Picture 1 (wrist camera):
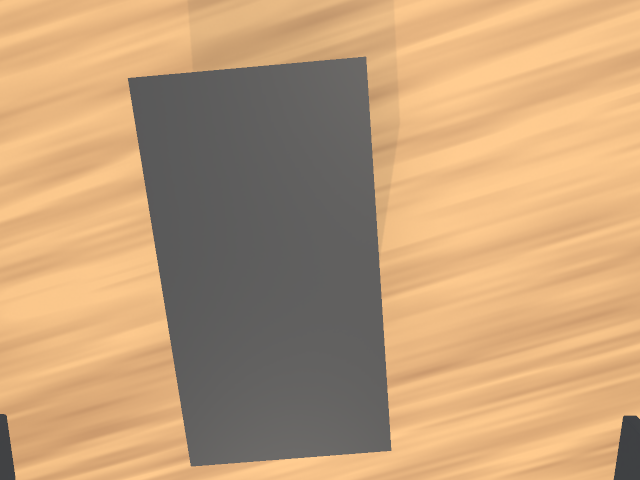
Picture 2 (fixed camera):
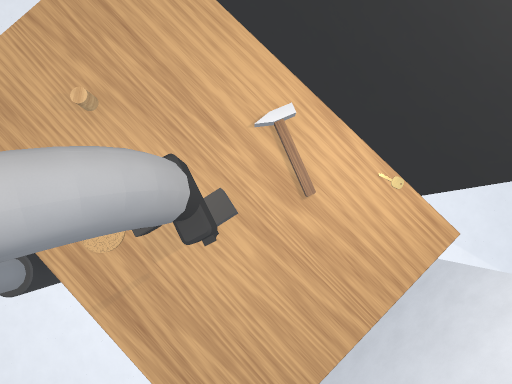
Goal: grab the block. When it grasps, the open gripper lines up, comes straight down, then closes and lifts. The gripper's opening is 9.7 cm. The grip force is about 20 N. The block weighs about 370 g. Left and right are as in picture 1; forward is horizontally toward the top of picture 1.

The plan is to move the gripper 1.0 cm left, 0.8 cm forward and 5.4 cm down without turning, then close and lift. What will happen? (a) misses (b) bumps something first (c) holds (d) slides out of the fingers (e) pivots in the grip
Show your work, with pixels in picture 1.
Open fingertips: (76, 286) and (475, 287)
Their height above the table: 7.7 cm
Way in: clear.
Between the pads: nothing. They close 0.2 cm short of it.
Answer: a
